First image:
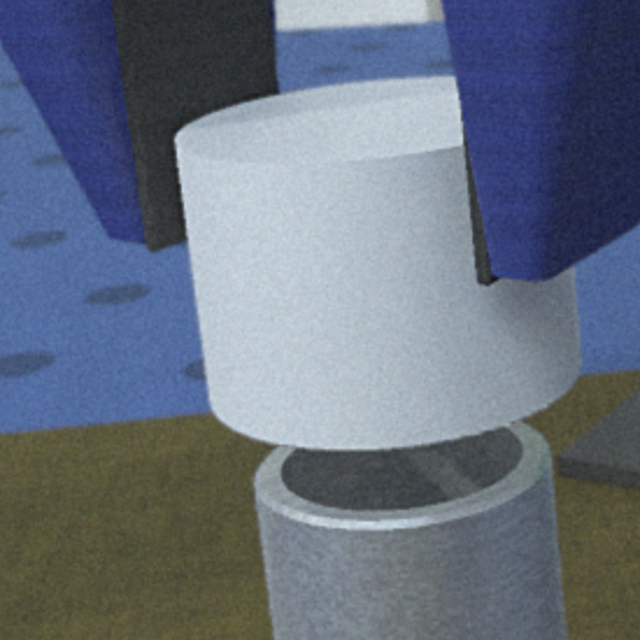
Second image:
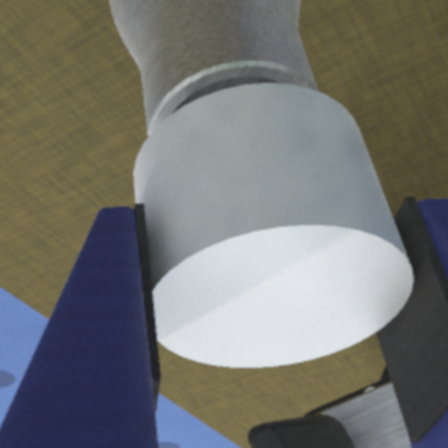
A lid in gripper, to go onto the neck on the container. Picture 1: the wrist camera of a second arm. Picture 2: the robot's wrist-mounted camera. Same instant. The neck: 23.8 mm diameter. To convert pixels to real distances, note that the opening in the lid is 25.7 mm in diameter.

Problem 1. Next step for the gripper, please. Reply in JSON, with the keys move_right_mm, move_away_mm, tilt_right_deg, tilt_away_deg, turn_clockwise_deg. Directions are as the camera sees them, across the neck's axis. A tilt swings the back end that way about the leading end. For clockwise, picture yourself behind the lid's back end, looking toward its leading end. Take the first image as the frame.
{"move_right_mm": -0.2, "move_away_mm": 0.1, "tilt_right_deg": 0, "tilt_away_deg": 0, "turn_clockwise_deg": 0}

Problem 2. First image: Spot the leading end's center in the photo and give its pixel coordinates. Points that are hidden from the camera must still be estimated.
(395, 378)

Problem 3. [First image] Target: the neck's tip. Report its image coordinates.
(401, 458)

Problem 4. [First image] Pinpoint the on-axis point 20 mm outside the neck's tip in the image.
(375, 218)

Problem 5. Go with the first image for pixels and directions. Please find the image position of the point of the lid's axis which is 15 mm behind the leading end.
(376, 195)

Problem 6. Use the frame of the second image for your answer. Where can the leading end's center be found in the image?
(245, 168)

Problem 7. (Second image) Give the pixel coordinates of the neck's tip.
(235, 132)

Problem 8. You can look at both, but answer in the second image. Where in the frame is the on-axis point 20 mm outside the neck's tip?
(260, 248)

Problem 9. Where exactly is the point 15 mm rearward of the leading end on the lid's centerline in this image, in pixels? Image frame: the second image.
(265, 261)

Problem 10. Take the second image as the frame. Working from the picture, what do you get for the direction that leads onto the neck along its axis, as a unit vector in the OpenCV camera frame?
[-0.02, -0.78, 0.63]

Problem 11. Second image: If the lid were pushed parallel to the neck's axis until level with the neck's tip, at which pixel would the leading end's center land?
(237, 132)

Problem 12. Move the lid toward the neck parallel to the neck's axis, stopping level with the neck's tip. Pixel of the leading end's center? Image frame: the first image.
(404, 459)
